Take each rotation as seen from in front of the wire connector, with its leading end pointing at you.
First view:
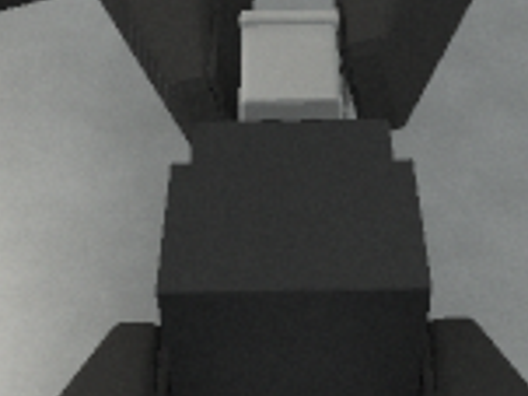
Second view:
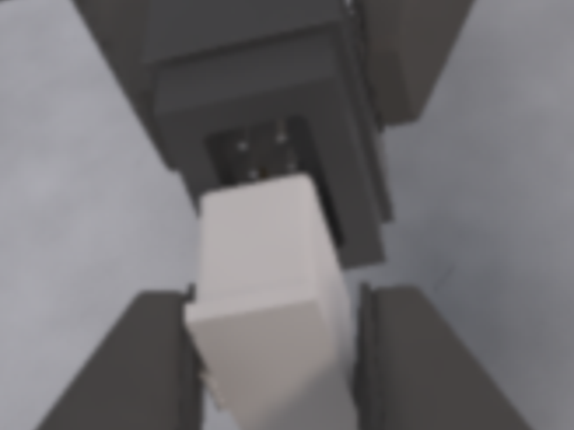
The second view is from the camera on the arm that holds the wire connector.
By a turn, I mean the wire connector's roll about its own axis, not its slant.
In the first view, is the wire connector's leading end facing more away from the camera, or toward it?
Toward
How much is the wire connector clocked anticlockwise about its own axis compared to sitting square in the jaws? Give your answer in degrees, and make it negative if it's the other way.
-14
